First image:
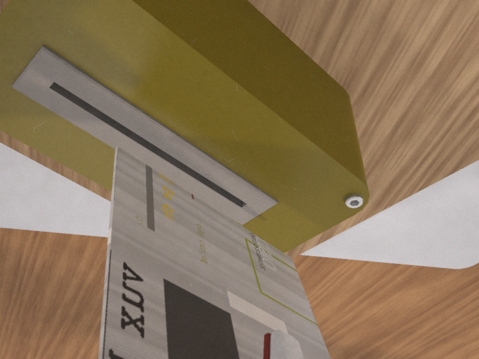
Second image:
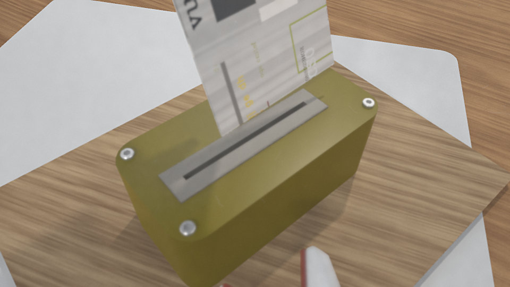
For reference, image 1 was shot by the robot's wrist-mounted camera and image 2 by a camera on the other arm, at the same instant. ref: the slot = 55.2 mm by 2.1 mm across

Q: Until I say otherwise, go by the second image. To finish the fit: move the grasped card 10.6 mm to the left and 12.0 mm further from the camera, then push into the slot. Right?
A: Not yet. That move goes the wrong way. Swing the grasped card's tail end 15 deg to the right and 12 deg nearer to the camera, pivoting on its tip. Move the grasped card 10.6 mm to the left and 12.0 mm nearer to the camera. Then push it straight in.
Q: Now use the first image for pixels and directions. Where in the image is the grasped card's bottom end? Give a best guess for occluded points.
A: (212, 208)
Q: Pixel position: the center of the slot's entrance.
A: (159, 152)
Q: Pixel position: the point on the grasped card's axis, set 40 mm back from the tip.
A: (241, 342)
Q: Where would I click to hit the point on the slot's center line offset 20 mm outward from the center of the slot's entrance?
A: (146, 220)
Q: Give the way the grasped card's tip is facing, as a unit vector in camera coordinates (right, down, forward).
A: [-0.17, -0.52, 0.84]
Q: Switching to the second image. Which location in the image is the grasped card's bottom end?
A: (281, 97)
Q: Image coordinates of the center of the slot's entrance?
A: (249, 137)
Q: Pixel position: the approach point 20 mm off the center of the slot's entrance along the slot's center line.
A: (250, 94)
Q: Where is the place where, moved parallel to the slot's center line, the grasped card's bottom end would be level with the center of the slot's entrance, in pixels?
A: (280, 114)
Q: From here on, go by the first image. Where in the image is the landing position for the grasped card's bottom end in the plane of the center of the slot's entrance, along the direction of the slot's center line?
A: (214, 181)
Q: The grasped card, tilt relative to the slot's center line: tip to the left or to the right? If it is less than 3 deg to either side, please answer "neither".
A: Left
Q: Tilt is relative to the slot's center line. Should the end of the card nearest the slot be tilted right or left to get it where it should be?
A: right
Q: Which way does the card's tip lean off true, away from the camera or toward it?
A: Away
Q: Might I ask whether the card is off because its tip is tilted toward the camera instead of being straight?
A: No
